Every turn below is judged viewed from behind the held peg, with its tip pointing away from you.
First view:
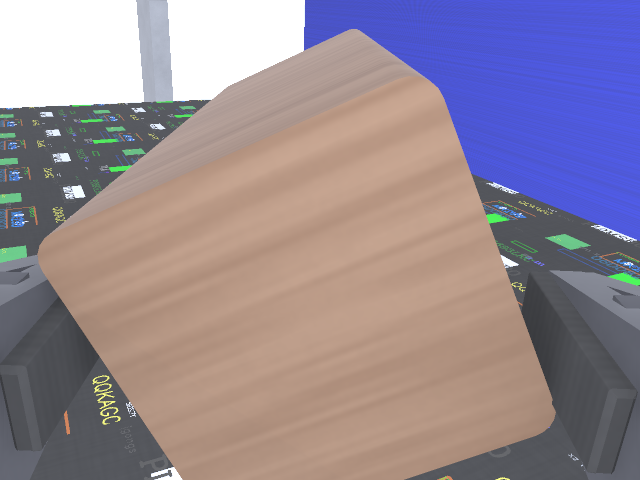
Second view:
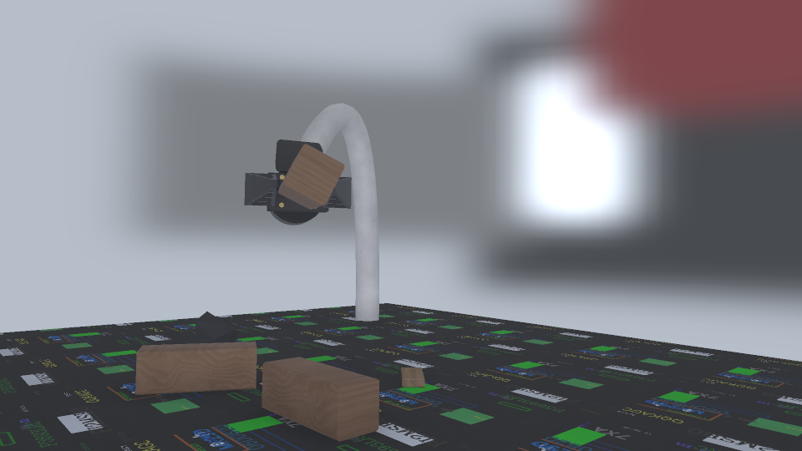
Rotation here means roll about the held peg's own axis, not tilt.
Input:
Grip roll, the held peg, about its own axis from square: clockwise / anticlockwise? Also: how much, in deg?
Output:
anticlockwise, 26°

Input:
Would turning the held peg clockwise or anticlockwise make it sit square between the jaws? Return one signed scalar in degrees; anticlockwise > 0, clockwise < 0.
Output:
-26
